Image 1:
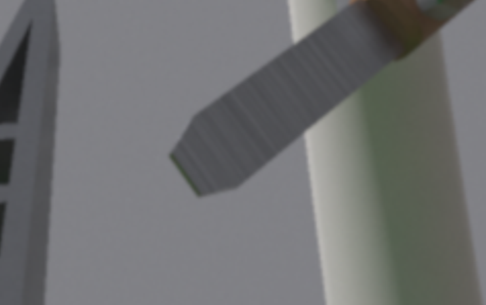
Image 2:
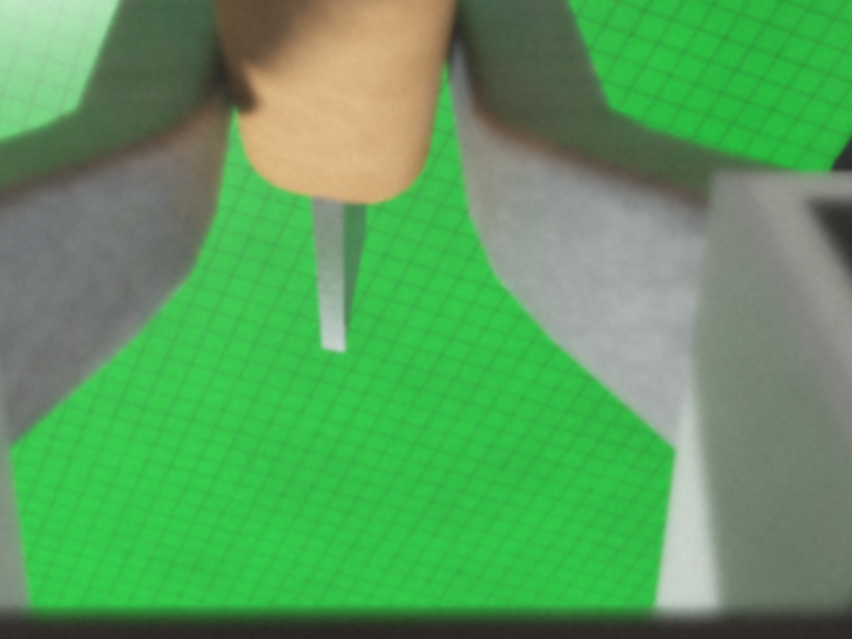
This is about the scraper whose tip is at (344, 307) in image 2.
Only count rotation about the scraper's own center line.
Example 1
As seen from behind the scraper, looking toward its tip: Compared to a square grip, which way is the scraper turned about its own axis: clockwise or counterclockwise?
clockwise
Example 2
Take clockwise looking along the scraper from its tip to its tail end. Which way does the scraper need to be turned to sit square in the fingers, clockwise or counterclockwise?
clockwise
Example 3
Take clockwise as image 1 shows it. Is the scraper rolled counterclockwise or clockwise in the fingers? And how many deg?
counterclockwise, 11 degrees
